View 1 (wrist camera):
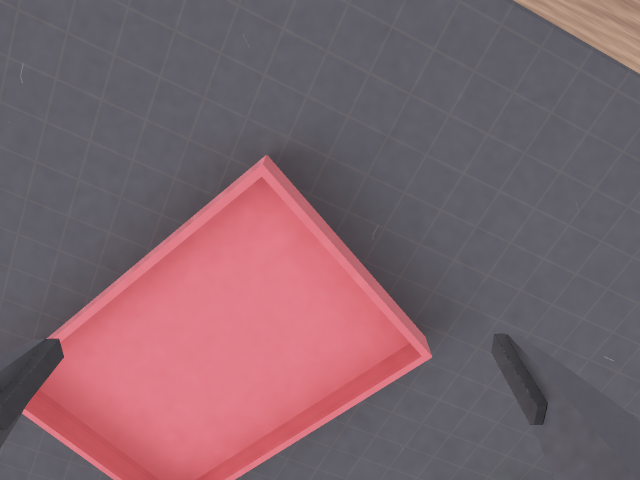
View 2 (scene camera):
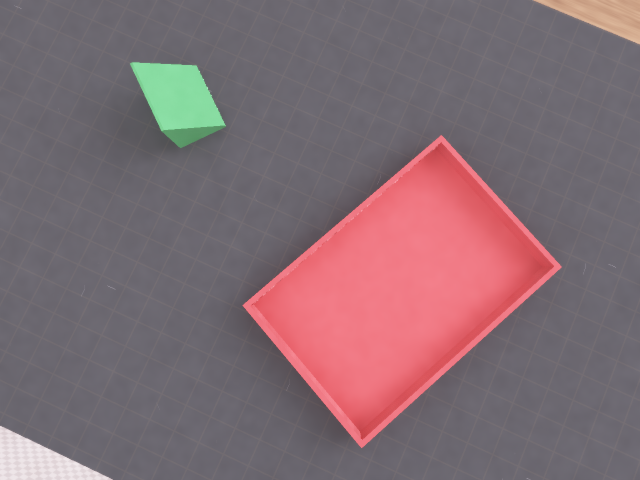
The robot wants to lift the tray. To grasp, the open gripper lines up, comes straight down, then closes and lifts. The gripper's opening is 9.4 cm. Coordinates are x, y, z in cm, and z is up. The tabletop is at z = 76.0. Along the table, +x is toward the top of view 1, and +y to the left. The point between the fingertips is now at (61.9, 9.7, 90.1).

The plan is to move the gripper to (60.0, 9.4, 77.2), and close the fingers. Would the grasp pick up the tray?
No.
